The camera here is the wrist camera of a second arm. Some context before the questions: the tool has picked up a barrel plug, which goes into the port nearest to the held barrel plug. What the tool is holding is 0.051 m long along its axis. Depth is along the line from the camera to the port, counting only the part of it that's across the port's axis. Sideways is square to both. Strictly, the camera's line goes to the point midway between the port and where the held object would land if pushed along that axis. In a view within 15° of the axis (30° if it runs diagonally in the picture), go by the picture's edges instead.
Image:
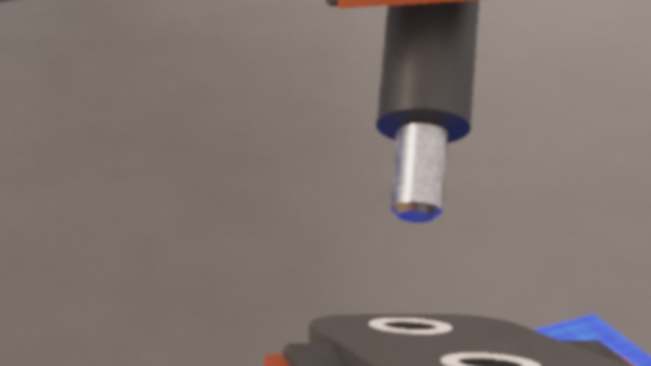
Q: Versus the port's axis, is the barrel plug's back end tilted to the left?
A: no
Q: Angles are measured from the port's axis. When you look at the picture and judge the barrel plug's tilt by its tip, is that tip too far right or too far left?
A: The tip is too far left.
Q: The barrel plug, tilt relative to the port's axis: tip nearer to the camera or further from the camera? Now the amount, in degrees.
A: 25.4° nearer
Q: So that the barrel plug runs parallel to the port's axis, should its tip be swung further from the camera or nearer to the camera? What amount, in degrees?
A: 25.4° further
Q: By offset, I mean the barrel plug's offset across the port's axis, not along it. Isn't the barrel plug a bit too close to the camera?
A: Yes
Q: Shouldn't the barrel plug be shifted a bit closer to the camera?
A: No
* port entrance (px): (410, 325)
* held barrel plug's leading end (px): (415, 216)
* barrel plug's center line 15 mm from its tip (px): (425, 96)
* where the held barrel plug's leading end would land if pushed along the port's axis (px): (412, 332)
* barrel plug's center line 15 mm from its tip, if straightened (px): (419, 82)
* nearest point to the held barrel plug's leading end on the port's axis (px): (413, 213)
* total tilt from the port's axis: 25.5°
